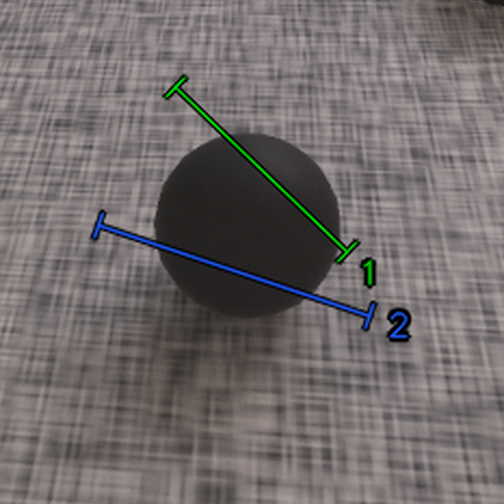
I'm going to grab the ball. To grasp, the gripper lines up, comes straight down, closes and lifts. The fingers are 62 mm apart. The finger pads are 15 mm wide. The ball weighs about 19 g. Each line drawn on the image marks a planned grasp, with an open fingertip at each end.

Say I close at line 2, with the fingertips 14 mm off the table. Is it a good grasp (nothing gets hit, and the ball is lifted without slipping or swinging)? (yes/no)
yes
